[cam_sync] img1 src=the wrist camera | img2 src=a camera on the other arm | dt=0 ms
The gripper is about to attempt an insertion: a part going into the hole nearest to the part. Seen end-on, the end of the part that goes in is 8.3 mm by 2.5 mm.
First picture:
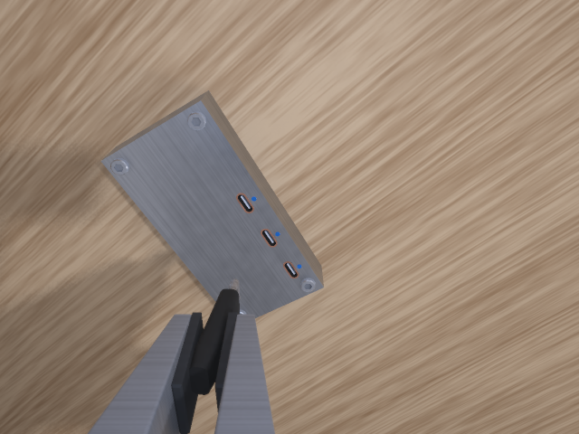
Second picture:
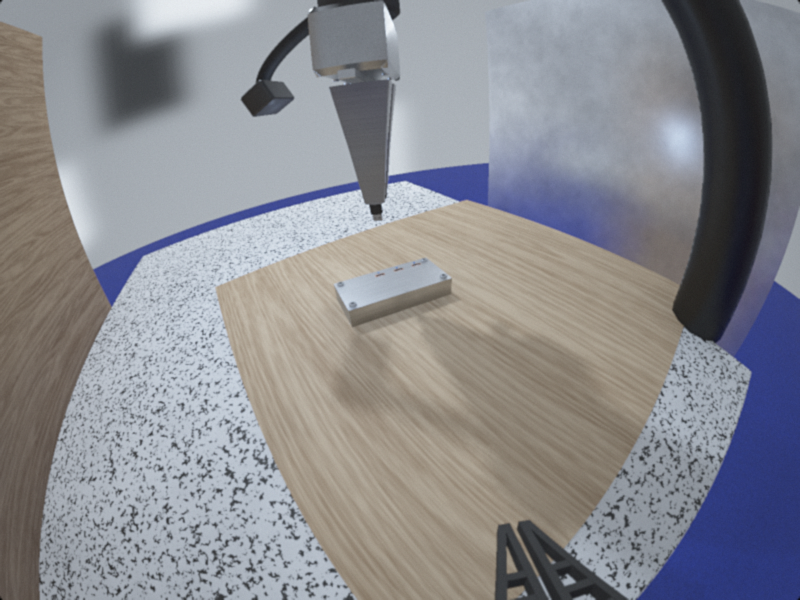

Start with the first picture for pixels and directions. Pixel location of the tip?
(235, 289)

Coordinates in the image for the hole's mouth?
(245, 203)

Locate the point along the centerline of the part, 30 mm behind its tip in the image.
(208, 358)

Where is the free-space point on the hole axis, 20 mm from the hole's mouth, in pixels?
(240, 226)

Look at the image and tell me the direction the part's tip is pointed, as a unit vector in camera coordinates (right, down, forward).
[0.11, -0.42, 0.90]

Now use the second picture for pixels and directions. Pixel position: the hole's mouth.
(380, 275)

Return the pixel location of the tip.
(378, 220)

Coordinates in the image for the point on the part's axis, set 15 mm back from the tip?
(375, 205)

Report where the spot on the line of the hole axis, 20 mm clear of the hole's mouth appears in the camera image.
(378, 256)

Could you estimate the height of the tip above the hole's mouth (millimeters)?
53.9 mm

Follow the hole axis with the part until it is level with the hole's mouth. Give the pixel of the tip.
(383, 274)

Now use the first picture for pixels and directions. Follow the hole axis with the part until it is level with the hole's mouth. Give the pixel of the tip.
(249, 210)

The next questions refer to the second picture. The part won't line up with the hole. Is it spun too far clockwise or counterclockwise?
It's spun 30° too far clockwise.

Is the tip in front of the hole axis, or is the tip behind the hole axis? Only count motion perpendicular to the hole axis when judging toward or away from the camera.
Behind

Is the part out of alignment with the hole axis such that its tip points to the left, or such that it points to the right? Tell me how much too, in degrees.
Right, 4°

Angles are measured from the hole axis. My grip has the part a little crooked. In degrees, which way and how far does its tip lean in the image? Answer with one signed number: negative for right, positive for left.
-4°

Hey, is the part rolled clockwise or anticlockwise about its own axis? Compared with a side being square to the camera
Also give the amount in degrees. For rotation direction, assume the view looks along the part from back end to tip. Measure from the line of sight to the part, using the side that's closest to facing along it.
Unclear from this view: somewhere between 25° clockwise and 24° anticlockwise. I'd look again from closer, or from another side.

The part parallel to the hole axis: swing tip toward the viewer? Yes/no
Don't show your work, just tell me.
Yes

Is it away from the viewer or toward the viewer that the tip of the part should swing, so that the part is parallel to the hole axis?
Toward

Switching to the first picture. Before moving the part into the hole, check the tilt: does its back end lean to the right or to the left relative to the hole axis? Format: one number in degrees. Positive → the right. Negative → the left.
-7

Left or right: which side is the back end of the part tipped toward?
Left
